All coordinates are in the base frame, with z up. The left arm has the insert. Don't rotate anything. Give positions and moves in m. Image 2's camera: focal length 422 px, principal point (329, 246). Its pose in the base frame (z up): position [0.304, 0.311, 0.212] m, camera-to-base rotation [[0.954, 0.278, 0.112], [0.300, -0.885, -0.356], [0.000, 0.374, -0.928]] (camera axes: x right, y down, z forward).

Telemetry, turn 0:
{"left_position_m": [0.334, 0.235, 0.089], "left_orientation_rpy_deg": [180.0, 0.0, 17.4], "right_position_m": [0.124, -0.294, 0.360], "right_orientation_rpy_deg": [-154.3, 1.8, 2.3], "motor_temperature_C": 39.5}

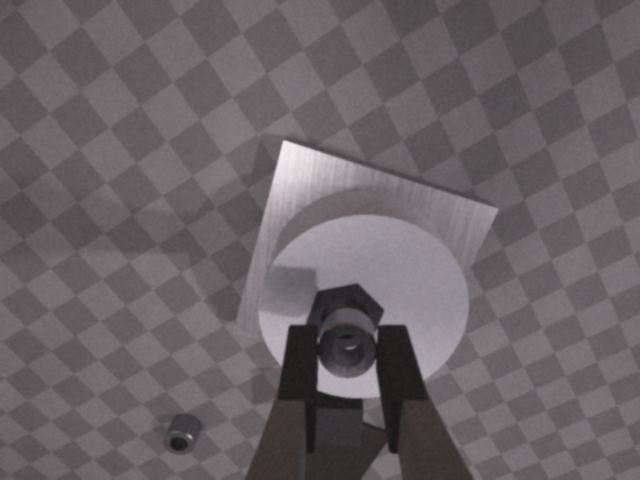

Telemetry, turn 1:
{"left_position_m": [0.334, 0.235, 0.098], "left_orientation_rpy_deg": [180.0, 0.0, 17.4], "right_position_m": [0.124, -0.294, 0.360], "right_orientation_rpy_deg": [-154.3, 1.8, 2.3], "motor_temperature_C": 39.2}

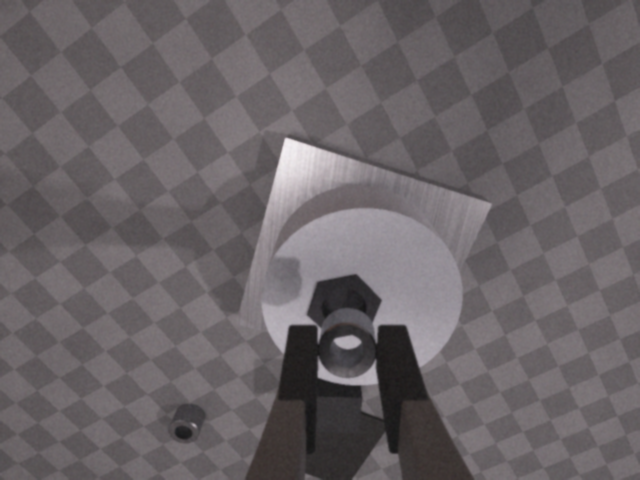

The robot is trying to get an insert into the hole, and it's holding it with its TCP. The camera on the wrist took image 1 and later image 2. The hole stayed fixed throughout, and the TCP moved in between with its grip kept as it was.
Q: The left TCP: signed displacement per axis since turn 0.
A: [0.000, 0.000, 0.009]
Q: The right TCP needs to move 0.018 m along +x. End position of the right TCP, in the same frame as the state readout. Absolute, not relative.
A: [0.142, -0.294, 0.360]
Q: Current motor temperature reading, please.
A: 39.2 C
